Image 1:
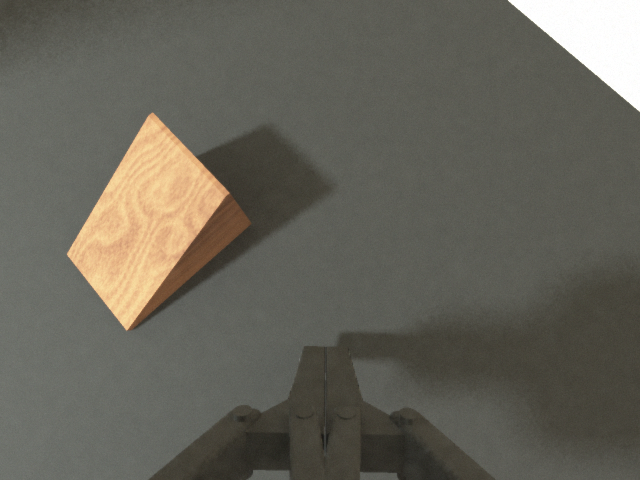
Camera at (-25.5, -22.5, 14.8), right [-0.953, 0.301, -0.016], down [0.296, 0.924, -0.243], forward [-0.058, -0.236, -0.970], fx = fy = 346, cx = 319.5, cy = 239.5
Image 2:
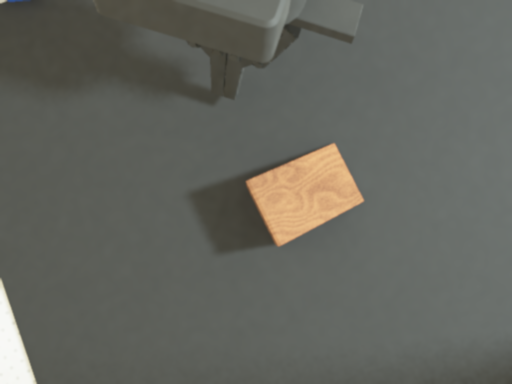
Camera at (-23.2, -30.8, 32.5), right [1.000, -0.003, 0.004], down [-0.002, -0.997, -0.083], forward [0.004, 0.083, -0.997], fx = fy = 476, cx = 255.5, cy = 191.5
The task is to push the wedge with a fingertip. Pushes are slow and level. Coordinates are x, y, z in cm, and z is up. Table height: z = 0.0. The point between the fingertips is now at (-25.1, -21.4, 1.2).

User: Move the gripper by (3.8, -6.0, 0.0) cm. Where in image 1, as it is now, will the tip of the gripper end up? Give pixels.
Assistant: (192, 239)

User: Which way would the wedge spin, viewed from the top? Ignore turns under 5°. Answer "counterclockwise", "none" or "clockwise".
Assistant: none

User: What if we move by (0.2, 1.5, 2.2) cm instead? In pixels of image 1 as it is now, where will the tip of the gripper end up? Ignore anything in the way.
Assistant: (335, 415)
